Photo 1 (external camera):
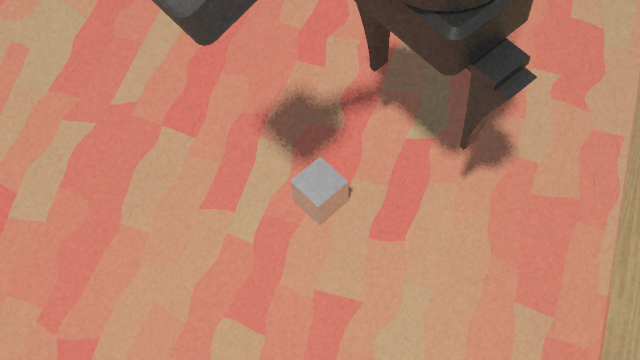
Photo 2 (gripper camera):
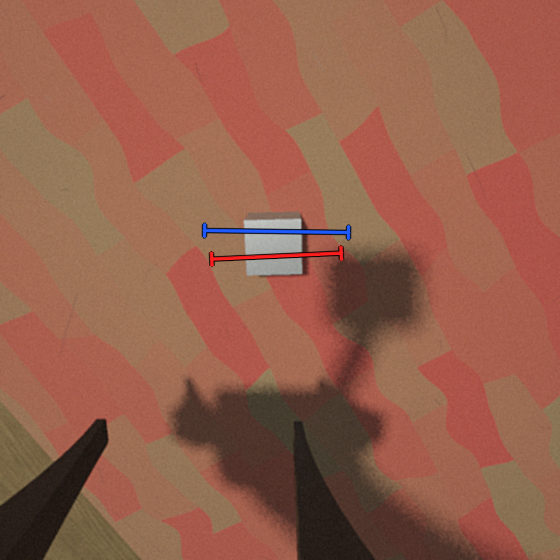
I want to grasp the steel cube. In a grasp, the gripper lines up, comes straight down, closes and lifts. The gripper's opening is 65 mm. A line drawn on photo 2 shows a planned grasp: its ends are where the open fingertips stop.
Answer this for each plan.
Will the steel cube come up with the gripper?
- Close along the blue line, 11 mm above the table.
Yes
